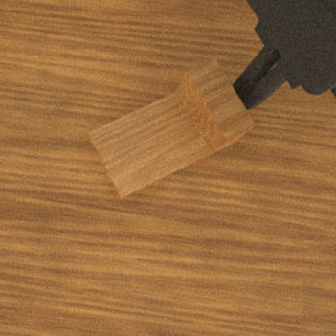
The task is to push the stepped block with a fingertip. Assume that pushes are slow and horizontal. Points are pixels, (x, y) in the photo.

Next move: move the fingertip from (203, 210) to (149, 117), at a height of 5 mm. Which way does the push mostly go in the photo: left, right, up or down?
up

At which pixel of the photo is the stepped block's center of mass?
(183, 124)

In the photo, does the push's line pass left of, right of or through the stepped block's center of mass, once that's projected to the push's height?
Left of it

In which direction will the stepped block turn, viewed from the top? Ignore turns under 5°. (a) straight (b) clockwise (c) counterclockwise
b
